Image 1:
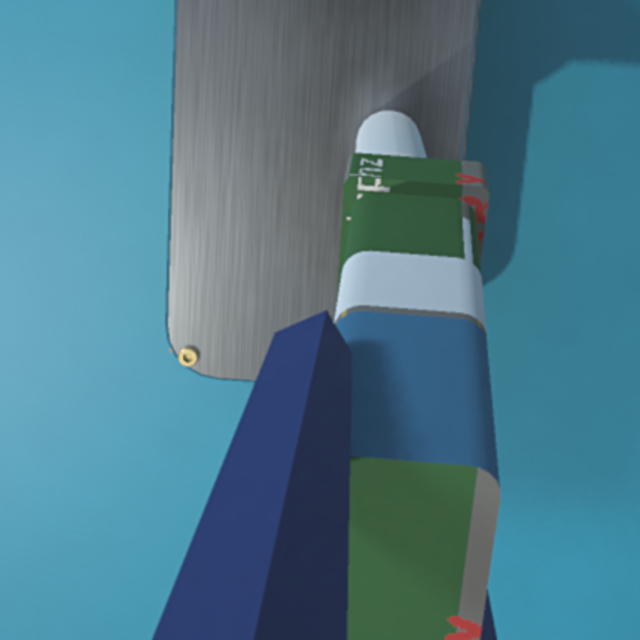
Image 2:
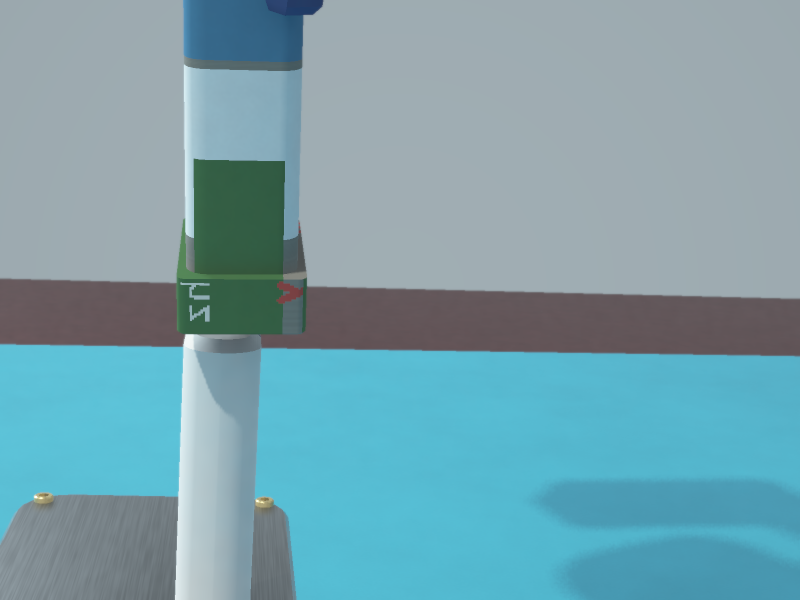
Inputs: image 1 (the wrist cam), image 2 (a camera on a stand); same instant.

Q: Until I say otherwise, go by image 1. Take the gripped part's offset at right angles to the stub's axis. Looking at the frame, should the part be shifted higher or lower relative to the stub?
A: Higher
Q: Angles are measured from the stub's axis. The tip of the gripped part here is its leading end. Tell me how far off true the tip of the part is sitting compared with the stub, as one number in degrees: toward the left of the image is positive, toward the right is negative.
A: -3°
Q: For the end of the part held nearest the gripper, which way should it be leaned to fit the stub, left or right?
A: right
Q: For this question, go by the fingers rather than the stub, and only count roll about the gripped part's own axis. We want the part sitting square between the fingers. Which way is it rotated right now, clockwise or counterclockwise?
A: Right now it's rotated clockwise, by 30°.
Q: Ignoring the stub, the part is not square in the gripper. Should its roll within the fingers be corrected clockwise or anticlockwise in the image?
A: Anticlockwise
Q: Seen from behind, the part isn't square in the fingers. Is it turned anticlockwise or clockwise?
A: clockwise
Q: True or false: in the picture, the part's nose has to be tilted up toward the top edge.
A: False
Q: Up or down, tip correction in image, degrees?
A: Down 12°
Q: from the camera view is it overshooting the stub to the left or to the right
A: to the right
